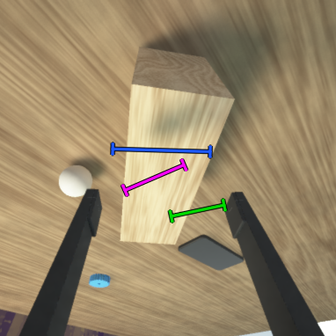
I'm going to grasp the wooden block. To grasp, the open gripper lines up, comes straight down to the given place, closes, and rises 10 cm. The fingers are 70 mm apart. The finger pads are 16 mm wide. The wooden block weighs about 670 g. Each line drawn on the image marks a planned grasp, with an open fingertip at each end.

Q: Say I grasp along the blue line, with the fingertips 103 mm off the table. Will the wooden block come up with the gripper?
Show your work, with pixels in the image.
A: Open fingertips: (112, 148) and (210, 151)
Way in: clear.
Between the pads: nothing. They close 4 mm short of it.
Answer: No
